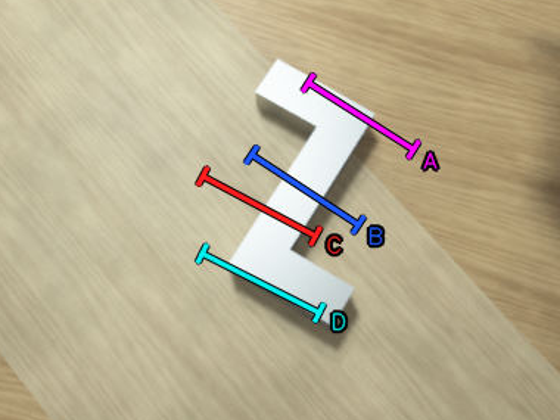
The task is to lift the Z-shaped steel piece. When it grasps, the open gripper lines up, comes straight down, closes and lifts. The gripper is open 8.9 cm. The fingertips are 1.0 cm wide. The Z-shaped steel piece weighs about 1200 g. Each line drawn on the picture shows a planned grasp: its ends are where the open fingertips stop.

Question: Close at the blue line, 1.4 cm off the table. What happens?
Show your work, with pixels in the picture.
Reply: Open fingertips: (251, 154) and (358, 224)
Way in: clear.
The fingers overlap it by 0.8 cm from their tips.
Width at the pads: 2.9 cm
Once gripped, the pads press on it head-on.
Weight: about 1200 g
Center of mass: (302, 192), 0.1 cm horizontally from the middle of where it's gripped
The pads can hold that.
Answer: It's held firmly, and lifts cleanly.
